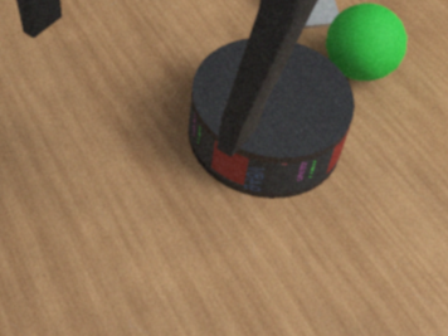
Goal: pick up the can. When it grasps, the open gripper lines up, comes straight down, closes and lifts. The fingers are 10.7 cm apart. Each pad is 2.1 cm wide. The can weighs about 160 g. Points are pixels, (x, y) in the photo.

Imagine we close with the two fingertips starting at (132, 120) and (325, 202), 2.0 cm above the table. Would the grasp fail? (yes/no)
yes
